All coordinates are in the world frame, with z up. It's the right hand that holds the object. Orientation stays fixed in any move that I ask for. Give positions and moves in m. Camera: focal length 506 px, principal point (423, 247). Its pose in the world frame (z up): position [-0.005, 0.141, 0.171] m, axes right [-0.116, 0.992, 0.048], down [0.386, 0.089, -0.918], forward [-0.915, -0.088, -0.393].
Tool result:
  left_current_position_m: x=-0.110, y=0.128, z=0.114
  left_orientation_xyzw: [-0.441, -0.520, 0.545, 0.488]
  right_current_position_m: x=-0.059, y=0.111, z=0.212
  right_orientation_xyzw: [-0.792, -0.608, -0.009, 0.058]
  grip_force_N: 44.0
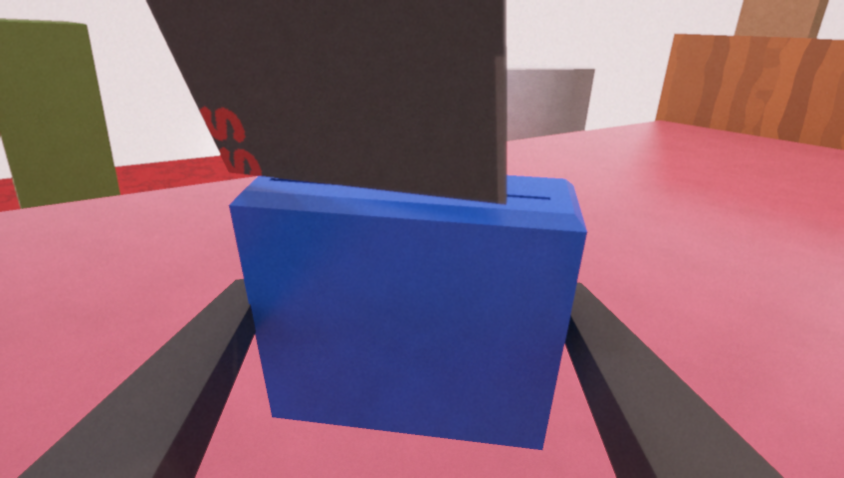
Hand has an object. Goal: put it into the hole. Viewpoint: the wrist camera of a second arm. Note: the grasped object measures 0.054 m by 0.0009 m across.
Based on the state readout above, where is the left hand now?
x=-0.110, y=0.128, z=0.114
